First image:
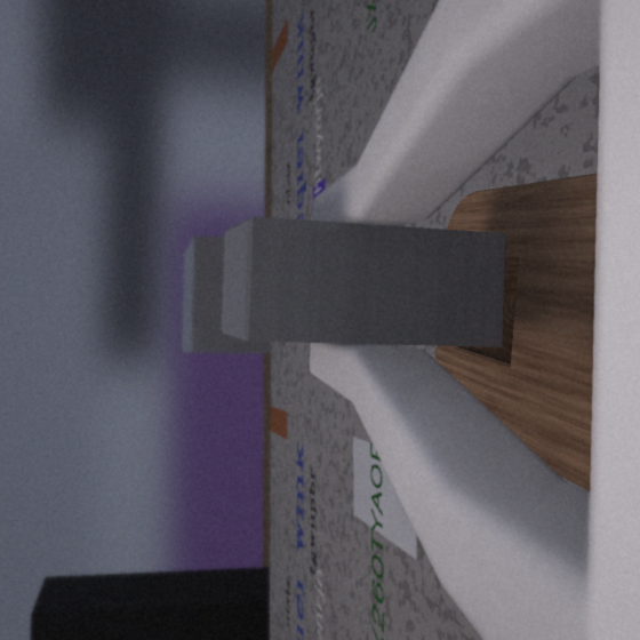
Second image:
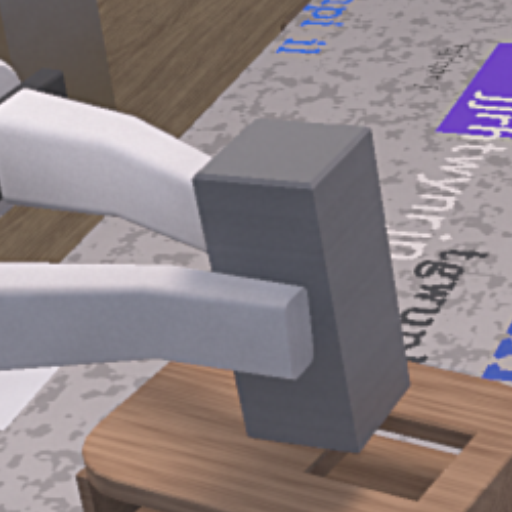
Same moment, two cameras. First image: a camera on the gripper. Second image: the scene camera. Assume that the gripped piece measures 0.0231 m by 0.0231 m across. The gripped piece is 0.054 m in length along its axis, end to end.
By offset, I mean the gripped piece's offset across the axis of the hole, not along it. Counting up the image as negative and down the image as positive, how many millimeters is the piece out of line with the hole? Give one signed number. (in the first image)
-3.7 mm
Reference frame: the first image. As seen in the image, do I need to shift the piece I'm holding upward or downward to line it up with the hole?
downward
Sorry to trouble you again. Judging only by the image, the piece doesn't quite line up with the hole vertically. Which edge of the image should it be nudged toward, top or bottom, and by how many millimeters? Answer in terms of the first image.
Bottom, 3.7 mm
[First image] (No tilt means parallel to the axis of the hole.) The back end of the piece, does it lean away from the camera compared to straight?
No
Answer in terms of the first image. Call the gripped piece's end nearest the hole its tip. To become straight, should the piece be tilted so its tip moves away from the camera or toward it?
It should be tilted so its tip moves toward the camera.
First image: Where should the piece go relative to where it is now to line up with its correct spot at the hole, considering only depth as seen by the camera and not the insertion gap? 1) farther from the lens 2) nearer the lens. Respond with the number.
1
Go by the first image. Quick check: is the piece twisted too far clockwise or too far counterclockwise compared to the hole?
counterclockwise
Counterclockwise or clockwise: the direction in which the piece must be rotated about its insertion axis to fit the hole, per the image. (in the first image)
clockwise
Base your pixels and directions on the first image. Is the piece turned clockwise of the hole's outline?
No.
